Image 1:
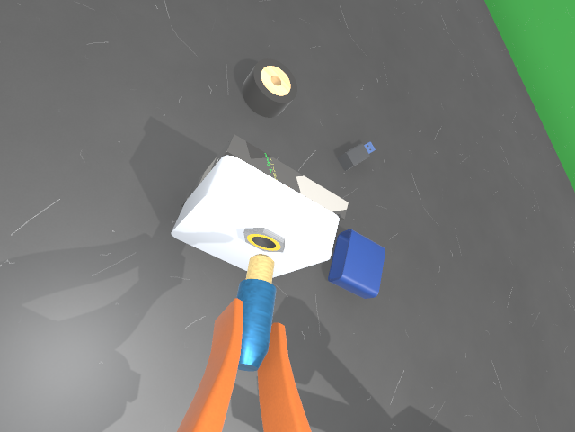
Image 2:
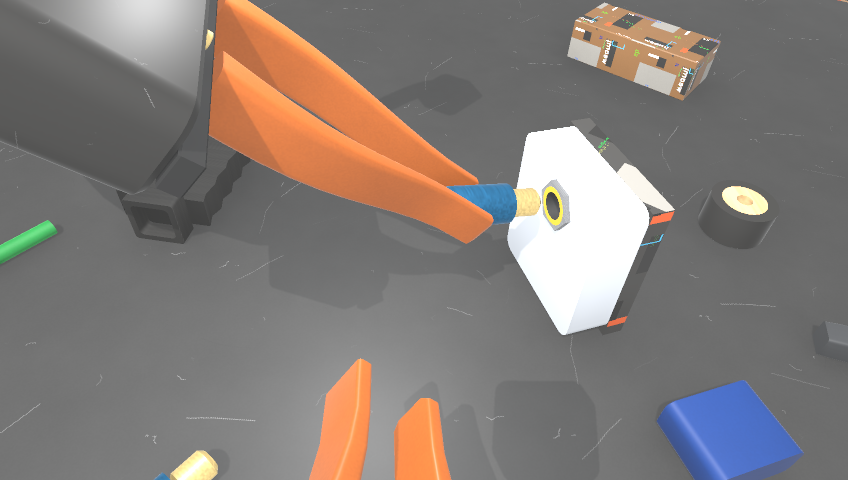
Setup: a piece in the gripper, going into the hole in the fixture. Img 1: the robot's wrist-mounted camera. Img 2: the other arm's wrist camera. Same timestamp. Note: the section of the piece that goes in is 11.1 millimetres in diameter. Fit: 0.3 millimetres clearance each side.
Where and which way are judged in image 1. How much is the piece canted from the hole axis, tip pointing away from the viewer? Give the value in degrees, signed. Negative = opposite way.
10
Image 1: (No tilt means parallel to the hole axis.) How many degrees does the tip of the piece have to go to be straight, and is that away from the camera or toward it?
10°, toward the camera
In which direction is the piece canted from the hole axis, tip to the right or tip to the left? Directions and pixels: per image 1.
left
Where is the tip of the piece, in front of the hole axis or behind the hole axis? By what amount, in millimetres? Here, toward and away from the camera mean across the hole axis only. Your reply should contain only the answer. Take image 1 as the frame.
4.1 mm in front
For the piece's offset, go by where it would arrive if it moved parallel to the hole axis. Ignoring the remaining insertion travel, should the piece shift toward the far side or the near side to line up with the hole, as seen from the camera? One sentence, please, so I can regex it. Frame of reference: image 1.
It should shift toward the far side.
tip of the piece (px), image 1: (262, 258)
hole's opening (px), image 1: (263, 242)
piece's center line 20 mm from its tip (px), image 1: (255, 301)
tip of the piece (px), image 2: (534, 201)
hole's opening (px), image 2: (552, 205)
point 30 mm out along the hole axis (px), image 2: (485, 219)
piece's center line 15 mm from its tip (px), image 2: (503, 203)
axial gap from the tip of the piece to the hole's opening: 9.0 mm
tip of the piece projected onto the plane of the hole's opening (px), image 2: (555, 197)
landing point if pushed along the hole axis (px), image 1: (268, 240)
